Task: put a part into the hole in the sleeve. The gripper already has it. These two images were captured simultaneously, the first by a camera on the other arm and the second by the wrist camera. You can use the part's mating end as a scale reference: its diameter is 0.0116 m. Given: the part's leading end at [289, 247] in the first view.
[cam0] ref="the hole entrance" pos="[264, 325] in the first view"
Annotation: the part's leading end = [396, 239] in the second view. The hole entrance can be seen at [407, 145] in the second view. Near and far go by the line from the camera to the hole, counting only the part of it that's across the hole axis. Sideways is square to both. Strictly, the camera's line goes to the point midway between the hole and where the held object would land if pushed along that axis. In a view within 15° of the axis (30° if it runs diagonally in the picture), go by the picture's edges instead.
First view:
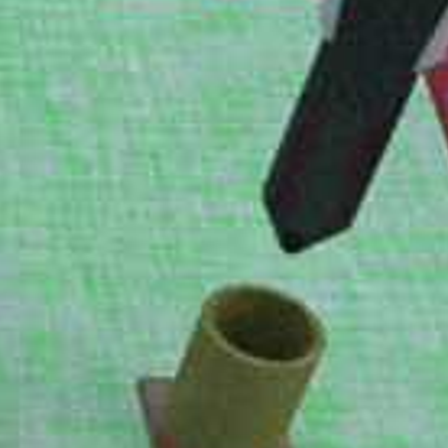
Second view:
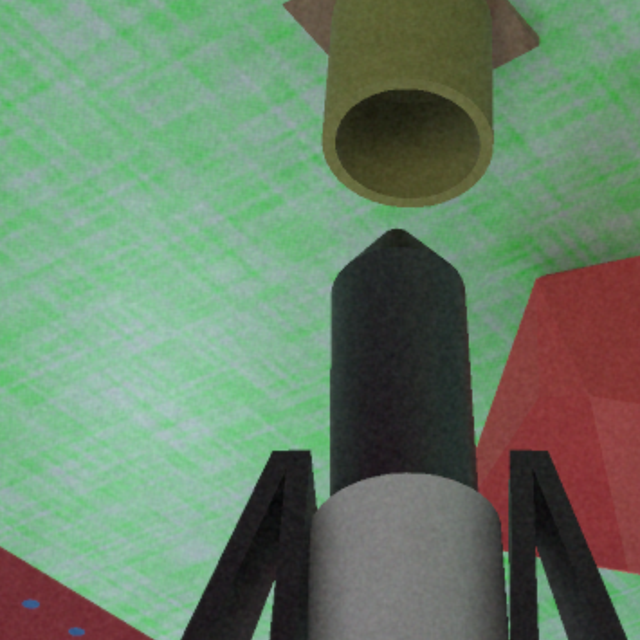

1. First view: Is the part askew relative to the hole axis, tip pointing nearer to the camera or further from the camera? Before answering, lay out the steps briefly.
Tip at [289, 247]
10 mm back along its center line: [316, 184]
If it were straight, that would be at [317, 181]
The difference has a component of 2.4 px nearer to the camera
At about 4.86 px/mm, that's 2.4 / 4.86 = 0.5 mm
Its back end leans asin(0.5 / 10) = 3° that way, so its tip points further from the camera
Final answer: further

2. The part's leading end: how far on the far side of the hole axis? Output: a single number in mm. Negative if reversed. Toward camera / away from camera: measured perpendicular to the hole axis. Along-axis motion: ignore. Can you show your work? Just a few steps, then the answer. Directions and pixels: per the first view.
The first view: tip at [289, 247], hole at [264, 325]
The second view: tip at [396, 239], hole at [407, 145]
Let g be the gap along the axis, d the offset away from the first view's camera, and s the offset to the right in the first view
s ≈ -0.8 mm
In the first view it looks 9.7 mm out along the axis: 0.8 g + 0.6 d = 9.7
In the second view it looks -0.7 mm across the axis (right is positive): -0.98 d - 0.19 s = -0.7
Solving: g = 11.5 mm, d = 0.9 mm
Final answer: 0.9
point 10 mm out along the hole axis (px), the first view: [290, 263]
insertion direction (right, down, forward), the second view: [0.00, -0.75, 0.66]
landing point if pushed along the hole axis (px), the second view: [400, 152]
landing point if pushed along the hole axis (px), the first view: [259, 319]

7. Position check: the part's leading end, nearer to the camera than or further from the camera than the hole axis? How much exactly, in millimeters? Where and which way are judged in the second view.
0.9 mm further

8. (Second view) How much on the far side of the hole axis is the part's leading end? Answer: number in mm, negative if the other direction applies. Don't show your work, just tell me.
0.9

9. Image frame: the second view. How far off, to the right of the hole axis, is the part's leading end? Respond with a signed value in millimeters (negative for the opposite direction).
-0.7

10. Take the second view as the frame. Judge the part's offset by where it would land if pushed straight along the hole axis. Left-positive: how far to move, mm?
-0.7 mm
